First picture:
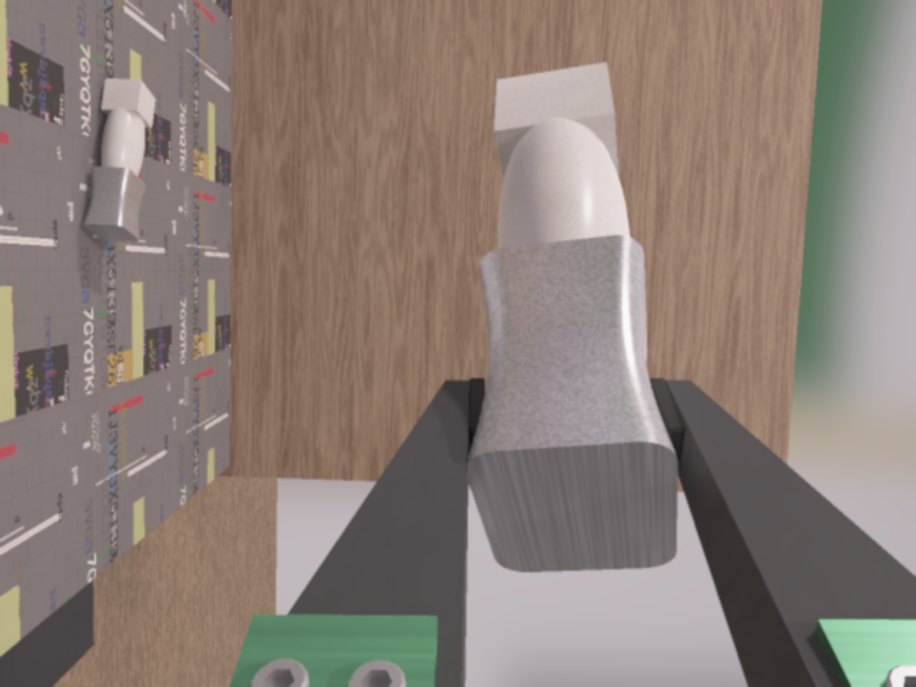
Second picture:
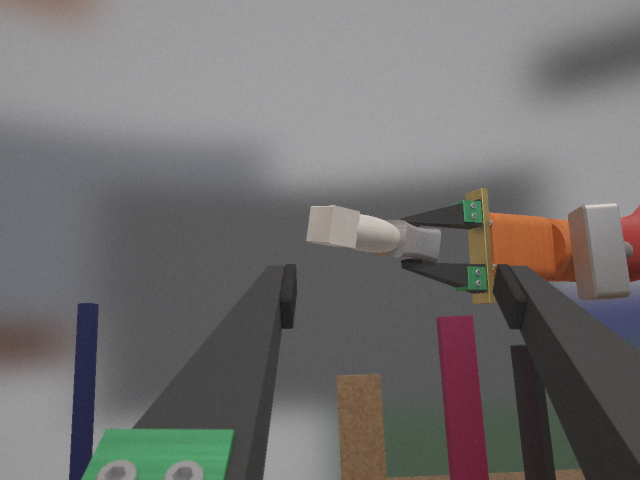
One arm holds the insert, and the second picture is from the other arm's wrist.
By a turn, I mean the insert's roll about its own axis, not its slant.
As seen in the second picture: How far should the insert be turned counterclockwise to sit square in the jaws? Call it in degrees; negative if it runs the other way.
+10
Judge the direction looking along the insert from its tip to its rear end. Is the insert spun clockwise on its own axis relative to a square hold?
Yes
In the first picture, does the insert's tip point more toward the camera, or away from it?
Away
